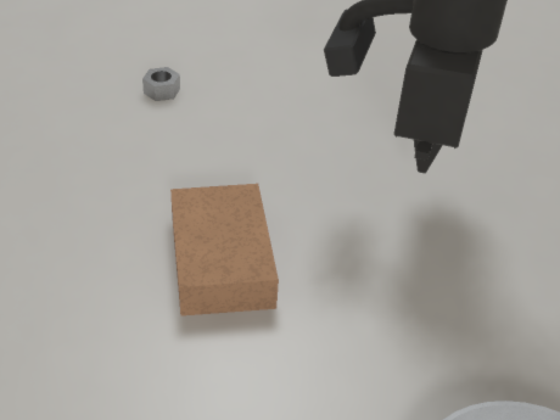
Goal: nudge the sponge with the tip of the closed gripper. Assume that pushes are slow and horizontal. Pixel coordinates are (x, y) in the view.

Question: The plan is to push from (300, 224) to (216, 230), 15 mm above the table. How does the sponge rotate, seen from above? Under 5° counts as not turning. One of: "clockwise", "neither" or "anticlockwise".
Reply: anticlockwise
